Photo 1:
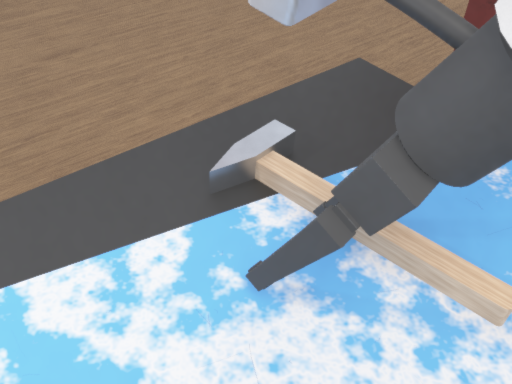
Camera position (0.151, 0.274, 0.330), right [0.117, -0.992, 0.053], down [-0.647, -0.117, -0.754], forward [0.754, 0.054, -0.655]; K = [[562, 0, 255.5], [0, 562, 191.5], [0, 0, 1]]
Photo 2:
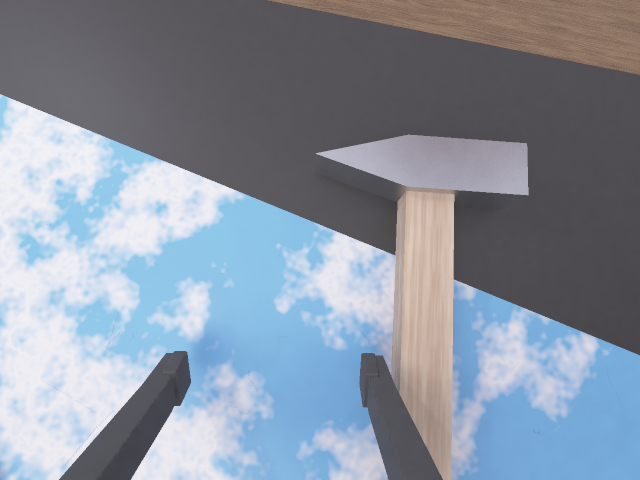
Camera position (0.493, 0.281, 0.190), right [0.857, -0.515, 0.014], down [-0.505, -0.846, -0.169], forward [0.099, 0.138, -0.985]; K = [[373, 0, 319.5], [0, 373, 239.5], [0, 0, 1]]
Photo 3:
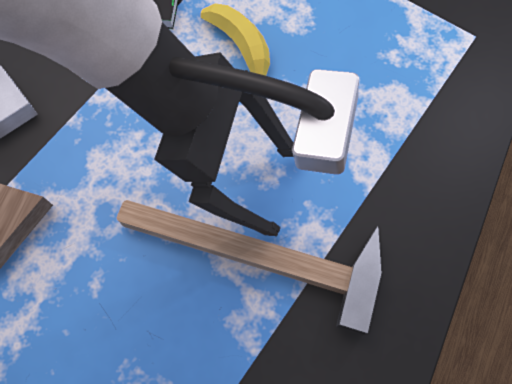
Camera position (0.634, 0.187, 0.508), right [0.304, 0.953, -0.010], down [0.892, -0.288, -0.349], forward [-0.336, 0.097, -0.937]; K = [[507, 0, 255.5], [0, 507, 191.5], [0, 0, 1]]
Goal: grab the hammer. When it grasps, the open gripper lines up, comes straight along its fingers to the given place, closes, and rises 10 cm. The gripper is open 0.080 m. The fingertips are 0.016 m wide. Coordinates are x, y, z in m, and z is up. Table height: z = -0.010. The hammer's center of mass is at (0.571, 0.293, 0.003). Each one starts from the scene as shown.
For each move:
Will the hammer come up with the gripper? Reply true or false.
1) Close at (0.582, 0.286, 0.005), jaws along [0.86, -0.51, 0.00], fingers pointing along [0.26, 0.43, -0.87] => true
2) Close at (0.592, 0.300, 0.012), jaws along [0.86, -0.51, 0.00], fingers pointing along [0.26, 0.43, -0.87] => false
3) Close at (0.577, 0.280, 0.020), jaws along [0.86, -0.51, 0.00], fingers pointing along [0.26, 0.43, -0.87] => false
